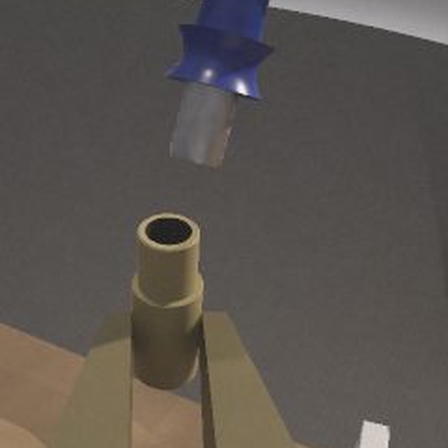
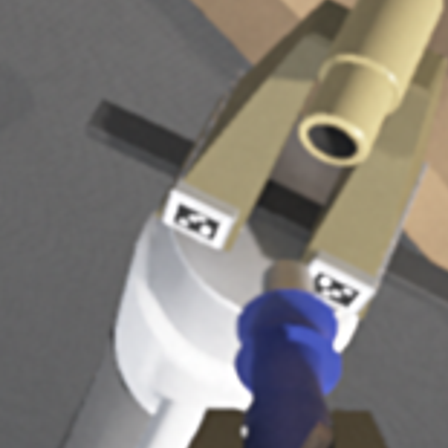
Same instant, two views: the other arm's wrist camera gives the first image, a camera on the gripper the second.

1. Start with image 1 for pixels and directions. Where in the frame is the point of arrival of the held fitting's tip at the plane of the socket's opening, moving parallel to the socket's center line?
[189, 263]

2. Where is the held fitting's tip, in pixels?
[194, 160]

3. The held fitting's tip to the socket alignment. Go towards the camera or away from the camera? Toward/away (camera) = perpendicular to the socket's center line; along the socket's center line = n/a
Away

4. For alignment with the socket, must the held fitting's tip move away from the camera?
Yes

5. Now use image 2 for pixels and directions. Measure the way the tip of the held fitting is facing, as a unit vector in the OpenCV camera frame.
[0.01, -0.74, 0.68]

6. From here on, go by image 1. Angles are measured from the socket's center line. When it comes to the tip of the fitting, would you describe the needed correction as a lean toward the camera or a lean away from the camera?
Away

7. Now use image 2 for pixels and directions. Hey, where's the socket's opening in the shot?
[332, 141]

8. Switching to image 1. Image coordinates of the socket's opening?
[168, 230]

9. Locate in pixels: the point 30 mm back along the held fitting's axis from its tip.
[233, 7]

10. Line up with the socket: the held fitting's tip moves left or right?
Left

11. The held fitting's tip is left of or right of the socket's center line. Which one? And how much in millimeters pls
Right, 5 mm

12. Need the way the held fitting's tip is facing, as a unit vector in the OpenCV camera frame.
[-0.24, 0.92, 0.32]

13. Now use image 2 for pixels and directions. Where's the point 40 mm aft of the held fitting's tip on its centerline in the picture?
[287, 436]

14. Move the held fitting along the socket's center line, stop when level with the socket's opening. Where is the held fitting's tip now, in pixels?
[333, 181]

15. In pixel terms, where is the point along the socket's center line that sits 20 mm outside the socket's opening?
[293, 221]

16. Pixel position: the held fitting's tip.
[287, 279]

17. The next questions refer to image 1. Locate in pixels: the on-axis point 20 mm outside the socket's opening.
[170, 152]

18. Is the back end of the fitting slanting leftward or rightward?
It slants rightward.

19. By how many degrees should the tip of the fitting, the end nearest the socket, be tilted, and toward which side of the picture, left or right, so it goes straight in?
12° to the right

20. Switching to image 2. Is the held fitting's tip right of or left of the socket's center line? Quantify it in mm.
Right, 4 mm

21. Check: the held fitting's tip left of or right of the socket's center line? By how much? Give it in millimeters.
Right, 4 mm

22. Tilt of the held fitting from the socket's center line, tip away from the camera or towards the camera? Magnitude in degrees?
Away, 26°

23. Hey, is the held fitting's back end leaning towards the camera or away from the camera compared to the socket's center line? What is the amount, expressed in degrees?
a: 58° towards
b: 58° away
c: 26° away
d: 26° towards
d
